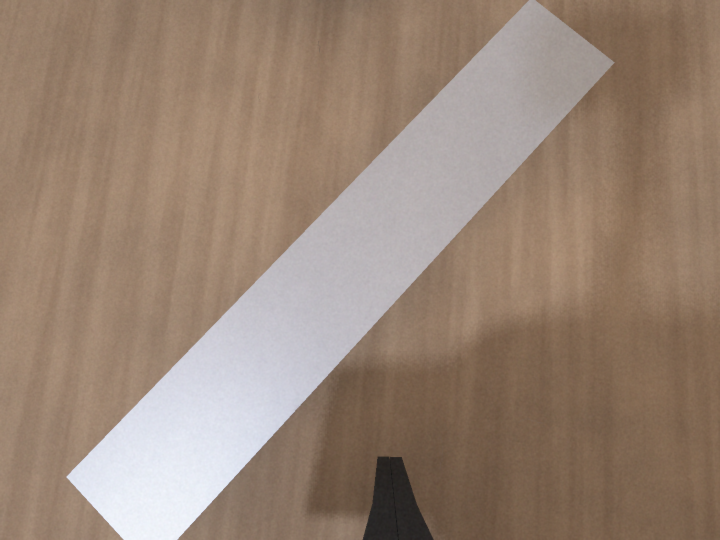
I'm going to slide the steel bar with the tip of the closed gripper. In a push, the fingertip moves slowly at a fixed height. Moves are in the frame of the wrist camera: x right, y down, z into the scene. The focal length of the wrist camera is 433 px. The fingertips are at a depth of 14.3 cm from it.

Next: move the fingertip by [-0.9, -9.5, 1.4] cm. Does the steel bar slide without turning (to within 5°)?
Yes.
